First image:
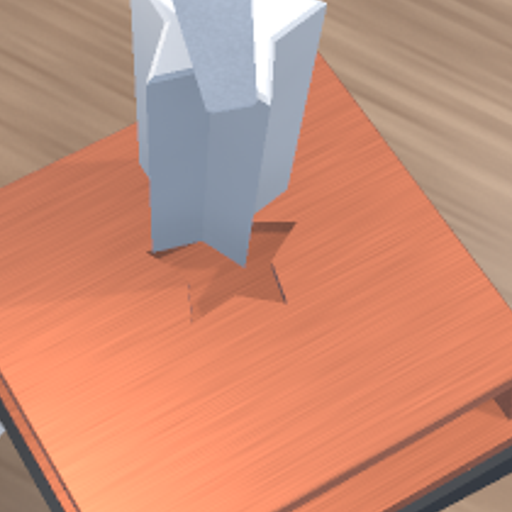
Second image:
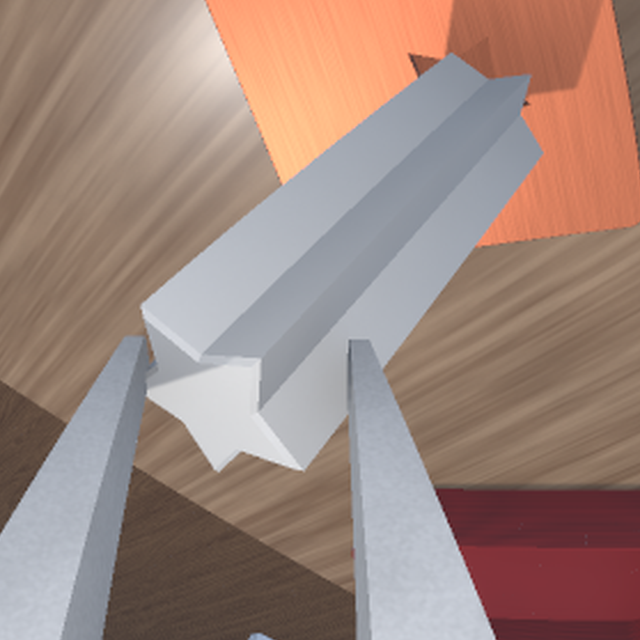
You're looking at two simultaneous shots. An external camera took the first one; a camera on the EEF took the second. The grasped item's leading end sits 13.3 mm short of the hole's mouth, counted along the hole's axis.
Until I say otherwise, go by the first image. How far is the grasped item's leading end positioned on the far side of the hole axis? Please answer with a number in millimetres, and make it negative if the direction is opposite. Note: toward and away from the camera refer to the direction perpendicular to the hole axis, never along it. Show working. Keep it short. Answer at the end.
The first image: leading end at [209, 200], hole at [226, 257]
The second image: leading end at [485, 113], hole at [462, 96]
Let g be the gap along the axis, d the offset away from the first image's camera, and s the offset to the right in the first image
s ≈ -2.0 mm
In the first image it looks 12.2 mm out along the axis: 0.52 g + 0.86 d = 12.2
In the second image it looks 6.1 mm across the axis (right is positive): 1.0 d + 0.04 s = 6.1
Solving: g = 13.2 mm, d = 6.2 mm
Answer: 6.2
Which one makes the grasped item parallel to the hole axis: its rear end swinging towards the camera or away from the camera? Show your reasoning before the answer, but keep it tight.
If it were straight, the grasped item would be seen about 33° from end-on
It's seen about 16° from end-on
Its rear end leans 33 - 16 = 17° towards the camera, so its leading end points away from the camera
Answer: away
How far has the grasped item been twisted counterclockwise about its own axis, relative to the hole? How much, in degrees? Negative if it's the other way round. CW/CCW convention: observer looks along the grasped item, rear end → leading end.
-21
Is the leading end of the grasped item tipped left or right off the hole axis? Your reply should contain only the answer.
left
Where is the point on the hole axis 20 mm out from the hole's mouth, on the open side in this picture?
[220, 206]
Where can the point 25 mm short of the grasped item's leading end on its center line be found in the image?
[212, 165]
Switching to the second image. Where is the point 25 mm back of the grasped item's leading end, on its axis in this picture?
[443, 155]
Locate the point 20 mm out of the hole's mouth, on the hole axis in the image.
[455, 127]
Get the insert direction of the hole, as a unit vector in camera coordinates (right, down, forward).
[0.26, -0.66, 0.70]
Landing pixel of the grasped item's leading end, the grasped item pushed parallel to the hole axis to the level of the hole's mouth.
[487, 93]
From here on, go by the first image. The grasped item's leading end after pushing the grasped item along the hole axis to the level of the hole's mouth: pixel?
[214, 234]
